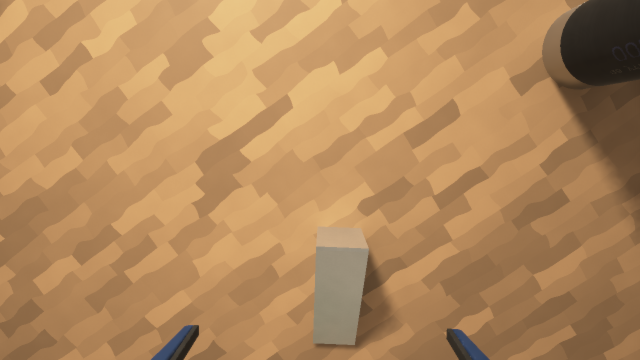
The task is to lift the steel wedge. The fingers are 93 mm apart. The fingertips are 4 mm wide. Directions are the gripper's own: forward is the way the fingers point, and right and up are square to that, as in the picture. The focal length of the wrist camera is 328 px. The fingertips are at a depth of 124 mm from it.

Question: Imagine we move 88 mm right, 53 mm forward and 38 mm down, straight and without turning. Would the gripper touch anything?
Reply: No
